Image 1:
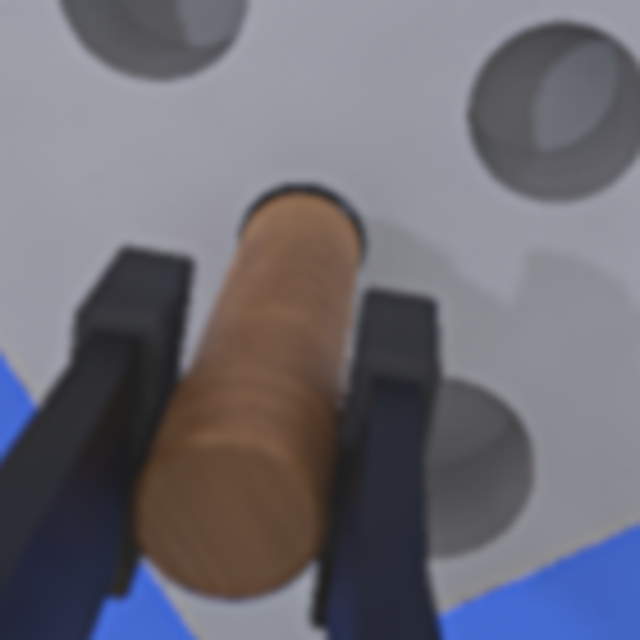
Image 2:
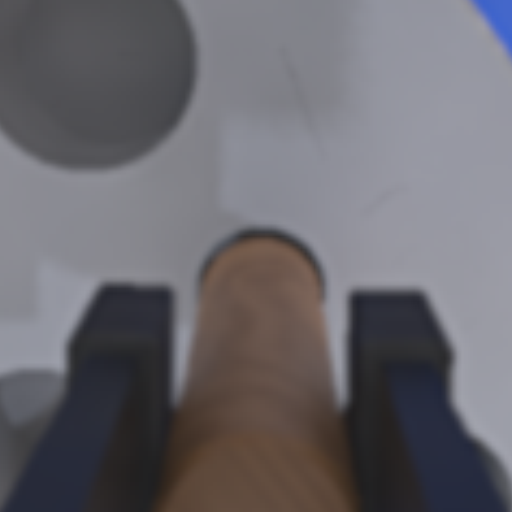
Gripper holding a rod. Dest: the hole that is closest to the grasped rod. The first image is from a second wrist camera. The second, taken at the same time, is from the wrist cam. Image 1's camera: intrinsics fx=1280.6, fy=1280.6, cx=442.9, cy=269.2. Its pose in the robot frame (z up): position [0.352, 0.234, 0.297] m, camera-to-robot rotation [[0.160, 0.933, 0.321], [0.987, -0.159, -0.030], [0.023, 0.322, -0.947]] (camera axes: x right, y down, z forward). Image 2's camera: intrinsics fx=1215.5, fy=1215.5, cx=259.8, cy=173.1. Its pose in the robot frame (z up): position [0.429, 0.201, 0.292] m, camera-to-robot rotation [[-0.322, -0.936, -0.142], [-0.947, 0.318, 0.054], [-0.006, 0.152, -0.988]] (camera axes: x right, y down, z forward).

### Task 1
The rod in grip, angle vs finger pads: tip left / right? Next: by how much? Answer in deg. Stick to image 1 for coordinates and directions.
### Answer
0°

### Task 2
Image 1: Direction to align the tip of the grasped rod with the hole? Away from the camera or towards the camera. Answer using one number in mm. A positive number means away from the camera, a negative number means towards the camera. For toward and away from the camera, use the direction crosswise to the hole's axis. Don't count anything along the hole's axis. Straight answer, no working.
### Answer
0.0

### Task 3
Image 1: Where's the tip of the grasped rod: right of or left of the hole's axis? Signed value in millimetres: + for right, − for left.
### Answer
0.0
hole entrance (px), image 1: (302, 244)
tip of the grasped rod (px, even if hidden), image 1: (301, 250)
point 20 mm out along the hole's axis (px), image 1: (287, 302)
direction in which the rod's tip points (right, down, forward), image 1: [-0.02, -0.32, 0.95]
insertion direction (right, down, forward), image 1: [-0.02, -0.32, 0.95]
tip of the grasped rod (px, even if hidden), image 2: (261, 295)
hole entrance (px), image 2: (261, 290)
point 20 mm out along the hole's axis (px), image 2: (260, 338)
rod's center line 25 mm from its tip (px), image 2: (260, 360)
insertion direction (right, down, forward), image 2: [0.01, -0.15, 0.99]
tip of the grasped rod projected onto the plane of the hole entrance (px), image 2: (261, 290)
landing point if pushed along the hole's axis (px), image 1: (302, 244)
